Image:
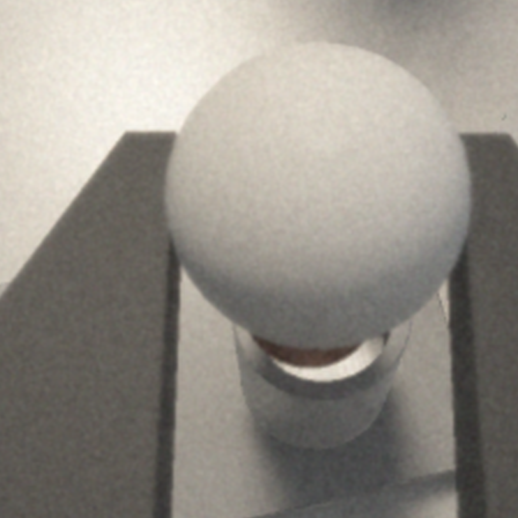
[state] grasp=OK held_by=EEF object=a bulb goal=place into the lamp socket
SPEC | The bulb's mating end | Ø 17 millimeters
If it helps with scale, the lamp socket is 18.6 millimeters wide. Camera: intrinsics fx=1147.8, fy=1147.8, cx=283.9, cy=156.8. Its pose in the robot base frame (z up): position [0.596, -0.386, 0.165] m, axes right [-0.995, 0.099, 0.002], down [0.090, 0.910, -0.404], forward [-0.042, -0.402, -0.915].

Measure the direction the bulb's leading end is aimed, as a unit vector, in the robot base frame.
[0.00, 0.00, -1.00]
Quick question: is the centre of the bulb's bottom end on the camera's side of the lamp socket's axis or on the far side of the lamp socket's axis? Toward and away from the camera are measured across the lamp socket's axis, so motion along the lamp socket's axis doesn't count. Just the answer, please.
camera's side
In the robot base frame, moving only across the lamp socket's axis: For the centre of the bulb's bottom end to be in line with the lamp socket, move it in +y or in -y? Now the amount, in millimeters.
-y, 1.5 mm
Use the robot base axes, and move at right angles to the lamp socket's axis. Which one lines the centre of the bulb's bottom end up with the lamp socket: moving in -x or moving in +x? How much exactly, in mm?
-x, 2.0 mm
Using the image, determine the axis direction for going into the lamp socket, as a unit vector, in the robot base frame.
[0.00, 0.00, -1.00]
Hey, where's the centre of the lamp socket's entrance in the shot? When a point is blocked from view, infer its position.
(322, 308)
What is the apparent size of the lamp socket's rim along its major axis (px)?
145 px
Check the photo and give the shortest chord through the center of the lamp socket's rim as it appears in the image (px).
139 px
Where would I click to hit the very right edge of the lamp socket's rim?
(394, 315)
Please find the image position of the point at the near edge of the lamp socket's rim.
(315, 380)
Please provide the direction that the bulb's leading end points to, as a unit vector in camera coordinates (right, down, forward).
[0.00, 0.41, 0.91]
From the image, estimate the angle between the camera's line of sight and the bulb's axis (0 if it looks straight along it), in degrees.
17°
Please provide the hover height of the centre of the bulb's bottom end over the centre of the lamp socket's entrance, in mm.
7.8 mm
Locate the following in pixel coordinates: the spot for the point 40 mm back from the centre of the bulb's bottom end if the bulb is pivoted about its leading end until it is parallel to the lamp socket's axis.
(319, 175)
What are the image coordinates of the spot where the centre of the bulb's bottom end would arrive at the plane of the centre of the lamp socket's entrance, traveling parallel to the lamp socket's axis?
(307, 321)
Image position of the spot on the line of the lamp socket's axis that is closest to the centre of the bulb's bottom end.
(324, 290)
